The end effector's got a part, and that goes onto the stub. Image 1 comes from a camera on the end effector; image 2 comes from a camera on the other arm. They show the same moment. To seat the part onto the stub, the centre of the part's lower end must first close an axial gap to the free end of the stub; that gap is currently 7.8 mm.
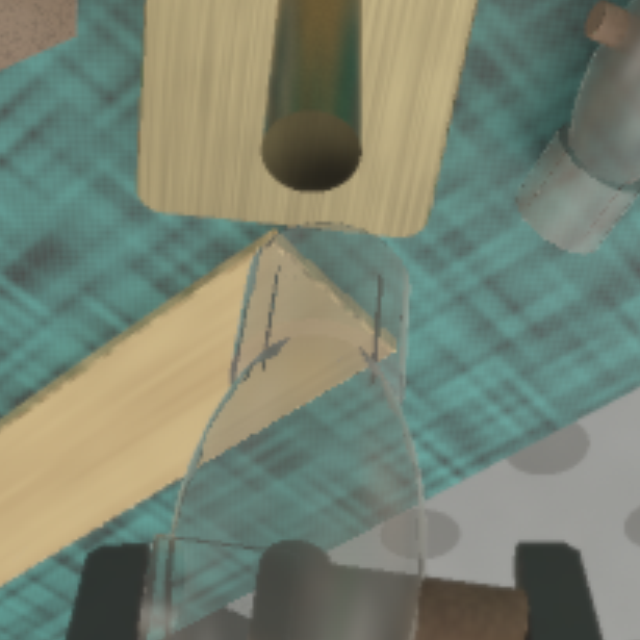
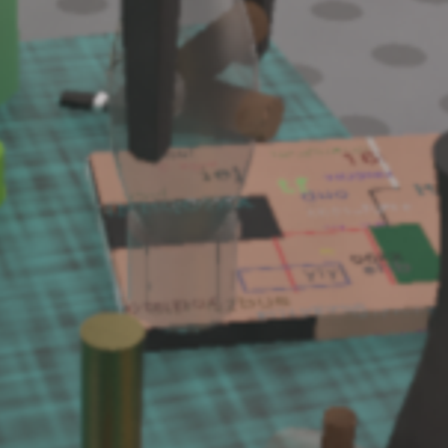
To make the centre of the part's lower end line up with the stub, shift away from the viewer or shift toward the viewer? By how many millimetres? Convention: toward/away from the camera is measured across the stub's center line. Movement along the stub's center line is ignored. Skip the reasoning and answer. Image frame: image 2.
2.8 mm away

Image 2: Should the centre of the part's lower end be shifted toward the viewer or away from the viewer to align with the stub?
away

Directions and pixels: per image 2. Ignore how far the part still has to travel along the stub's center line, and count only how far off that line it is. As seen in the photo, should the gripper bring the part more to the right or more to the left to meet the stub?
It should bring it more to the left.

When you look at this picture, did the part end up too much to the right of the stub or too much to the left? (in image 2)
right

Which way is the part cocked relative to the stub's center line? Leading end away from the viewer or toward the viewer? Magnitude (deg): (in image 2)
3 degrees away

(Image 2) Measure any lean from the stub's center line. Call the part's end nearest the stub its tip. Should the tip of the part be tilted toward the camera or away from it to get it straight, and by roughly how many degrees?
Toward the camera, 3°
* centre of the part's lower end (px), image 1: (328, 284)
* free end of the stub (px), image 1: (311, 152)
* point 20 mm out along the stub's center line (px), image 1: (304, 280)
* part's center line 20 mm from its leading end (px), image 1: (311, 428)
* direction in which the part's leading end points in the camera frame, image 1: [0.06, -0.78, 0.63]
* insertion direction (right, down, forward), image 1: [0.01, -0.78, 0.63]
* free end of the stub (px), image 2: (112, 330)
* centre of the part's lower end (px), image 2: (182, 299)
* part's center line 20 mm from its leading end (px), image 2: (182, 188)
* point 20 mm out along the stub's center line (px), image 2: (113, 219)
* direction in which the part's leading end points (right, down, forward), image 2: [-0.01, 0.86, 0.51]
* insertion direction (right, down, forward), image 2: [-0.03, 0.88, 0.47]
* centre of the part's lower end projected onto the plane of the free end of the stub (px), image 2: (180, 341)
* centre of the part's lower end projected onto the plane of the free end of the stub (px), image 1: (330, 236)

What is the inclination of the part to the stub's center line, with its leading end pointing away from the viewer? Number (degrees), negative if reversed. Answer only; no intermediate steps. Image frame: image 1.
0

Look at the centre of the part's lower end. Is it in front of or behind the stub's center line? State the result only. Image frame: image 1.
behind

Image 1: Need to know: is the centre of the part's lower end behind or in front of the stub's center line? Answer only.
behind
